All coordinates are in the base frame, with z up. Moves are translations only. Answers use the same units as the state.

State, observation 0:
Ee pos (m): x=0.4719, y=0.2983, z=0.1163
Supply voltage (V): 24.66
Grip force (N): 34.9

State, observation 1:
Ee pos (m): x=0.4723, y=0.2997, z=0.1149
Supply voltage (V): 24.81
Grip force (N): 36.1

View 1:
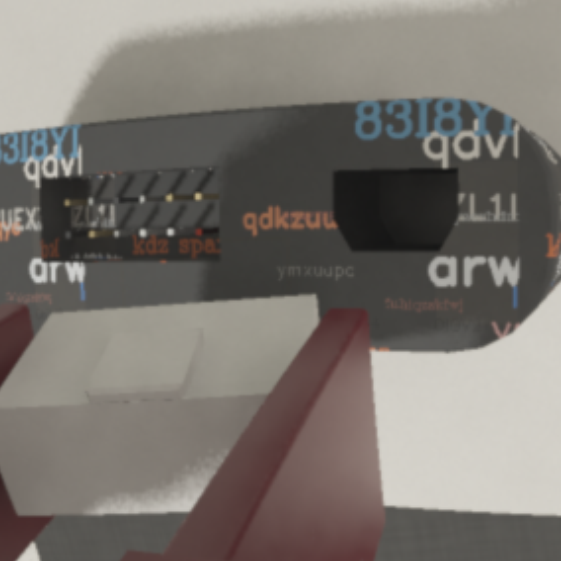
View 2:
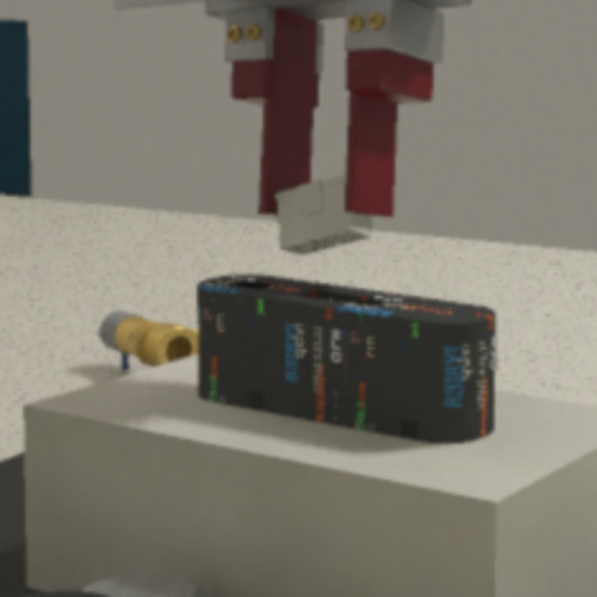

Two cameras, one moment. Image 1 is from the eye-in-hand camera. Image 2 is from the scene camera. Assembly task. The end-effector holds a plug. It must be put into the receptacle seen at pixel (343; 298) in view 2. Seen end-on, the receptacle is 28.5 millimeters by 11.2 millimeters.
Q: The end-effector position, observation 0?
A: x=0.4719, y=0.2983, z=0.1163
